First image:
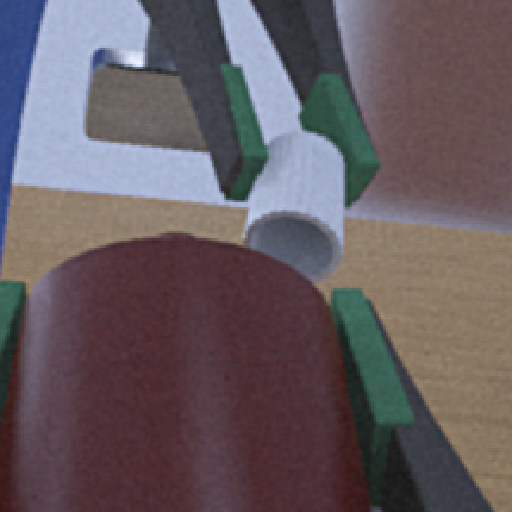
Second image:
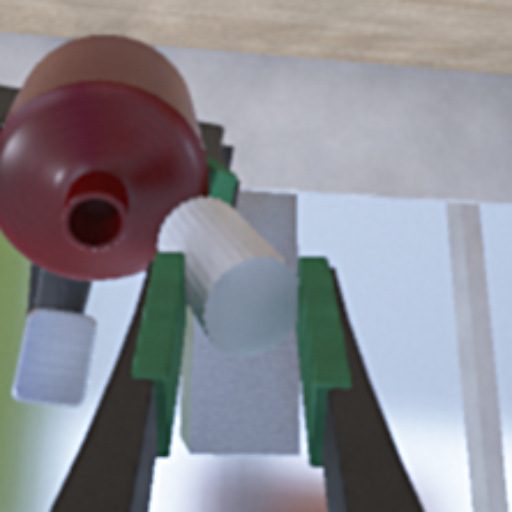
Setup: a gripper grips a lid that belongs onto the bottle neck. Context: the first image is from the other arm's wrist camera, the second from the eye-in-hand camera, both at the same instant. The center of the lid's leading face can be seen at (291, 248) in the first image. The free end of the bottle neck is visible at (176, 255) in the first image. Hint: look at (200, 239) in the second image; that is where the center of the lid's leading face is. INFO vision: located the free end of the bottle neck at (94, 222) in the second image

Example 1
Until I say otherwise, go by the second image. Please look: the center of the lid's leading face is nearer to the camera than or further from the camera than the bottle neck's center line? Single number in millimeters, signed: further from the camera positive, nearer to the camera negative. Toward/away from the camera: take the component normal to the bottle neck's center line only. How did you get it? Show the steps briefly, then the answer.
The second image: leading end at (200, 239), bottle neck at (94, 222)
The first image: leading end at (291, 248), bottle neck at (176, 255)
Let g be the gap along the axis, d the offset away from the second image's camera, and s the offset to the right in the second image
s ≈ 25.6 mm
In the second image it looks 2.0 mm out along the axis: 0.5 g + 0.85 d - 0.13 s = 2.0
In the first image it looks 1.9 mm out along the axis: 0.79 g + 0.6 d - 0.14 s = 1.9
Solving: g = 3.9 mm, d = 3.9 mm
=> 3.9
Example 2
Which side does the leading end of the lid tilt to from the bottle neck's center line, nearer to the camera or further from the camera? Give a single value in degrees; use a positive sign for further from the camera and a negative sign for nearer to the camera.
6
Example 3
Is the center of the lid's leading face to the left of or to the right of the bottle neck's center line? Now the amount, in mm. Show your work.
Leading end at (200, 239), bottle neck at (94, 222)
Gap along the axis ≈ 4.4 mm
Pushed straight on, it lands at (198, 229)
Its miss has a component of 103.7 px to the right
Scale that way ≈ 4.06 px/mm
Offset = 103.7 / 4.06 = 25.5 mm
=> right, 25.5 mm
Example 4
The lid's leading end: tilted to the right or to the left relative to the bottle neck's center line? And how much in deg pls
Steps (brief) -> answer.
Leading end at (200, 239)
30 mm back along its center line: (250, 302)
If it were straight, that would be at (214, 320)
The difference has a component of 36.2 px to the right
At about 4.95 px/mm, that's 36.2 / 4.95 = 7.3 mm
Its tail end leans asin(7.3 / 30) = 14° that way, so its leading end points to the left
=> left, 14°
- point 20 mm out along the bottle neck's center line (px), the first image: (176, 187)
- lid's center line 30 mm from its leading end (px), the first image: (300, 170)
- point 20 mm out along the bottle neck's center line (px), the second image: (89, 270)
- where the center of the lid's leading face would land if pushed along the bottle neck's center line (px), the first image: (294, 264)
